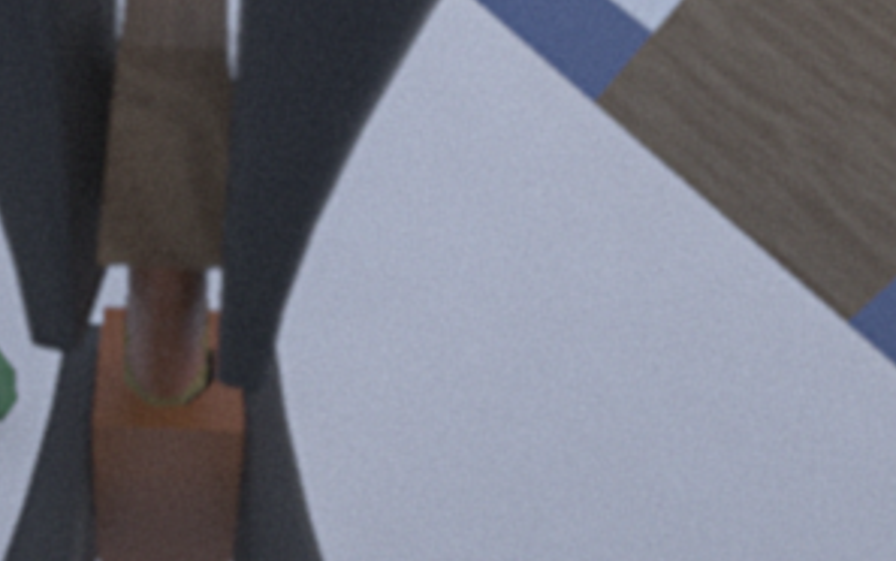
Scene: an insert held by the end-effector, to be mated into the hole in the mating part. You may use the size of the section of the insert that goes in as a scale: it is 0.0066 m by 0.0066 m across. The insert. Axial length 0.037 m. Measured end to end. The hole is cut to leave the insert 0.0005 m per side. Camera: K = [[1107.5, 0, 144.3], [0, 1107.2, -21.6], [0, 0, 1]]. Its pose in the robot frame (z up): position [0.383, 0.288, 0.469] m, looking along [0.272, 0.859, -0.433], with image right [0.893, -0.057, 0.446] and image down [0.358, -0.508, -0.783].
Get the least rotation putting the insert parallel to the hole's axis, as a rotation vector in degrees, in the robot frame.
[0, 0, 0]
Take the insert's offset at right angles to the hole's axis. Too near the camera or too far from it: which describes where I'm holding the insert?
Too near the camera.
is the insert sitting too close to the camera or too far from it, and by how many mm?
too close to the camera, 1.8 mm
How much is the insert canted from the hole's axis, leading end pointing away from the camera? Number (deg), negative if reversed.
0
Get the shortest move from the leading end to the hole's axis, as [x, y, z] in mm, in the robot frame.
[0.4, 1.8, 0.3]
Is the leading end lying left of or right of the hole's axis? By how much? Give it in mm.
Left, 0.3 mm
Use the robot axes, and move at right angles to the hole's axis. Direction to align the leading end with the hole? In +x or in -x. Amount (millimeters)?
+x, 0.4 mm
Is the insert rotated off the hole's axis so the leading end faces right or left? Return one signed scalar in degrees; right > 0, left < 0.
0
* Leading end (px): [165, 372]
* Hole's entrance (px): [169, 365]
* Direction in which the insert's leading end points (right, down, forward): [-0.01, 0.83, 0.56]
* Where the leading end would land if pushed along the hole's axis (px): [164, 383]
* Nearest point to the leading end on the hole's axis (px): [169, 353]
